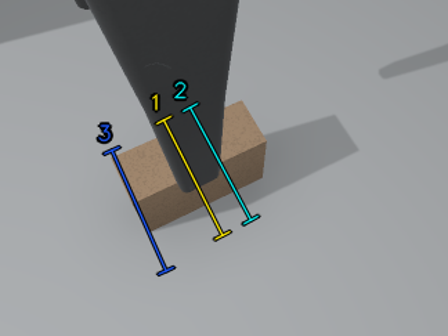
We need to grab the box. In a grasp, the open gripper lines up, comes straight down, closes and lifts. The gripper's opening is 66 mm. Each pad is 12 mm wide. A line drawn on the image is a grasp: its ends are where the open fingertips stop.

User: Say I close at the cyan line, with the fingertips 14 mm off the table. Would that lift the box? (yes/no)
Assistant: yes
